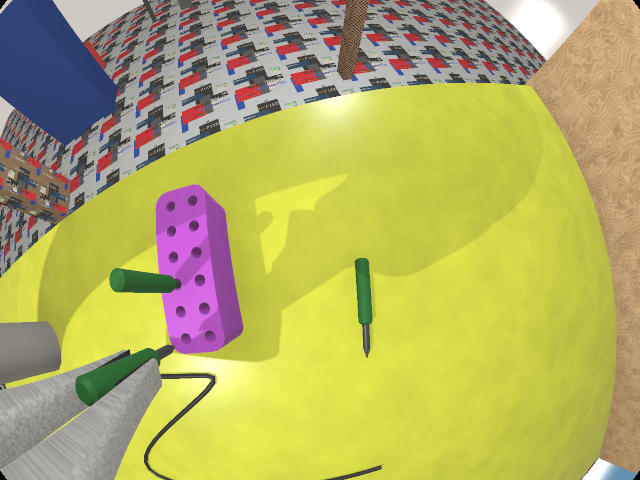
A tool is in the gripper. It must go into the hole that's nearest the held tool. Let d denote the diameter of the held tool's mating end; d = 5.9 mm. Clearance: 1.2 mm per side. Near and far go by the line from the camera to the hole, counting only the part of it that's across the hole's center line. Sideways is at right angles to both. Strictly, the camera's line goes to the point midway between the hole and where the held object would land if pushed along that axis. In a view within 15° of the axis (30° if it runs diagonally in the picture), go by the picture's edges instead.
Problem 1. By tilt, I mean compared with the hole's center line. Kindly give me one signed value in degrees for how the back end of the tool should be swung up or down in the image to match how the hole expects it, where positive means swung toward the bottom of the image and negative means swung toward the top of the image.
-3°
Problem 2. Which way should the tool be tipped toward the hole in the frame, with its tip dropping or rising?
dropping
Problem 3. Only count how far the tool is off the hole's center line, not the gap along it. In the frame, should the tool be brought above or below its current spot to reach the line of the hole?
Above
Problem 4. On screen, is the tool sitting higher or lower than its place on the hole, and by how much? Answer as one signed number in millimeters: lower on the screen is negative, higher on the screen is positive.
-1.6 mm
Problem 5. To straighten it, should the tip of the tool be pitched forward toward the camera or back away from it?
The tip should be pitched forward toward the camera.
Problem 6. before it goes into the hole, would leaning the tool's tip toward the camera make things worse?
no
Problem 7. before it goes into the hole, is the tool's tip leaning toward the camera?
no
